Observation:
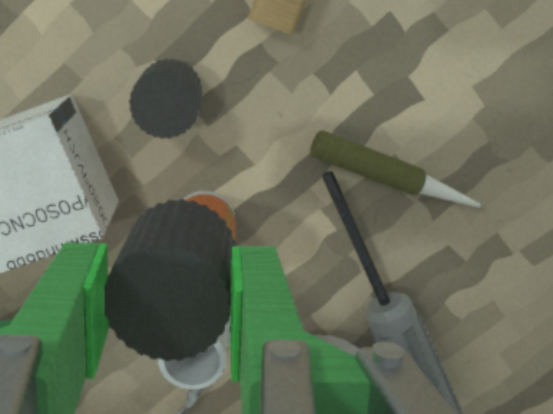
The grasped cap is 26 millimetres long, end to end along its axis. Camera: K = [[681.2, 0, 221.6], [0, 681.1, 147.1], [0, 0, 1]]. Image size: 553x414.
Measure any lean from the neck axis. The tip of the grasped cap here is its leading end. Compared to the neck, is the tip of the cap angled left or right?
Right.
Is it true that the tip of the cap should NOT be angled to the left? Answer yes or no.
no
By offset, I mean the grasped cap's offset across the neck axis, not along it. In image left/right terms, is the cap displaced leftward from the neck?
Yes
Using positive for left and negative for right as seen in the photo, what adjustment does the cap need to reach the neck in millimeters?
-6 mm
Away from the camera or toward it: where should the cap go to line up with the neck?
Away from it
